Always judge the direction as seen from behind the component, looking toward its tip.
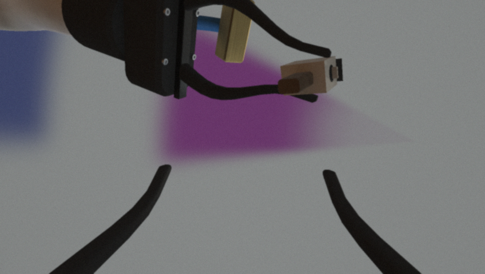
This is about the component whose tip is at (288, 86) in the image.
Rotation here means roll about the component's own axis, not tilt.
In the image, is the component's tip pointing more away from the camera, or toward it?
Toward

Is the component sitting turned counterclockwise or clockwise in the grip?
Clockwise
